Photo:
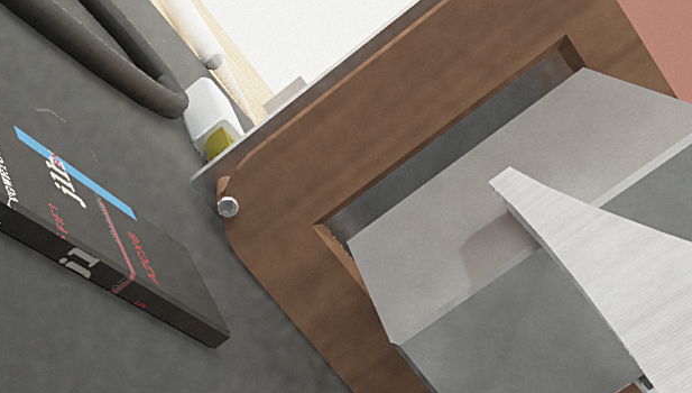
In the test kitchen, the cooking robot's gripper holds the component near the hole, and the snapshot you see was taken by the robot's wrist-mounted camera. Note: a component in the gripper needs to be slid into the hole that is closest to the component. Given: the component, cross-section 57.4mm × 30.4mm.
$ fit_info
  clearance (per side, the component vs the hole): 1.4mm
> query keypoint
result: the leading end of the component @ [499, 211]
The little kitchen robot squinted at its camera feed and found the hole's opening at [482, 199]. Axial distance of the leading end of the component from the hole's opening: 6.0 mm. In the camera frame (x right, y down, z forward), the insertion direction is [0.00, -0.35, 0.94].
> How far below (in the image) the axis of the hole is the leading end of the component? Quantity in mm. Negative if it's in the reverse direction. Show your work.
Leading end at [499, 211], hole at [482, 199]
Gap along the axis ≈ 6.0 mm
Pushed straight in, it lands at [491, 203]
Its miss has a component of 4.1 px down in the image
Scale that way ≈ 4.49 px/mm
Offset = 4.1 / 4.49 = 0.9 mm
Answer: 0.9
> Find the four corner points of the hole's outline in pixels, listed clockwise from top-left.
[324, 226], [562, 48], [643, 172], [410, 334]
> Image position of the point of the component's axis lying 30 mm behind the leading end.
[552, 261]
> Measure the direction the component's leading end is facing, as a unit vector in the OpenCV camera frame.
[0.00, -0.35, 0.94]
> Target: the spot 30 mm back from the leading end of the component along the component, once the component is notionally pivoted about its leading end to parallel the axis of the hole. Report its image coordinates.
[552, 261]
